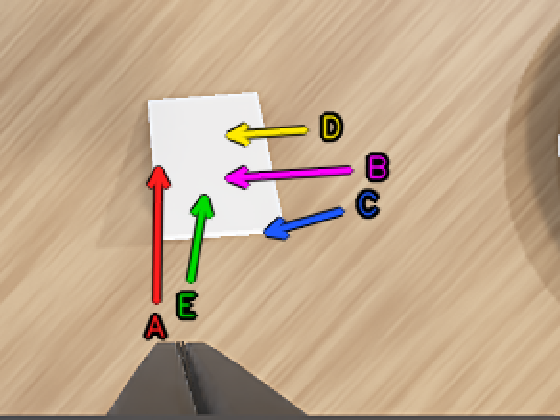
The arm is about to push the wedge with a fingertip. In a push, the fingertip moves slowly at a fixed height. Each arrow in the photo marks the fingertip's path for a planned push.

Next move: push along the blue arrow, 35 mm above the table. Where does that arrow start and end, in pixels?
From (340, 211) to (268, 232)

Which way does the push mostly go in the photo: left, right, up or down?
left

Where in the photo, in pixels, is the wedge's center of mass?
(210, 178)

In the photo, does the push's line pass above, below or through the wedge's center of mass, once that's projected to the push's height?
Below it

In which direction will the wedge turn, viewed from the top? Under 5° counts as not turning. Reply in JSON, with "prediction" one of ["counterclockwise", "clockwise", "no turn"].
{"prediction": "clockwise"}
